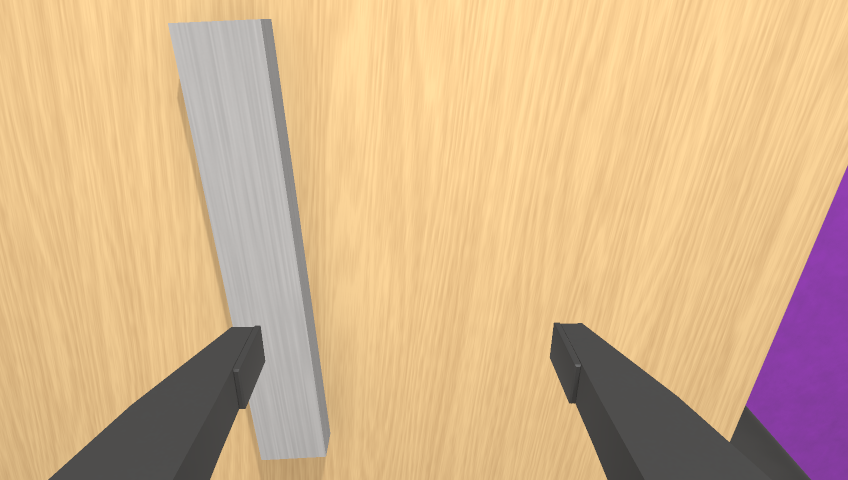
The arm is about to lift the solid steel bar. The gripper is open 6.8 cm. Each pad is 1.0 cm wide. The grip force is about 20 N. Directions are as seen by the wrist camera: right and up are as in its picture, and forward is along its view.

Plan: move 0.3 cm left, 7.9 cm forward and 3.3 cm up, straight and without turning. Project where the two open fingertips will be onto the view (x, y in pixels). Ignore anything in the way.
(319, 216) and (495, 215)

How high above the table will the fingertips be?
5.1 cm

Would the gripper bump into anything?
No
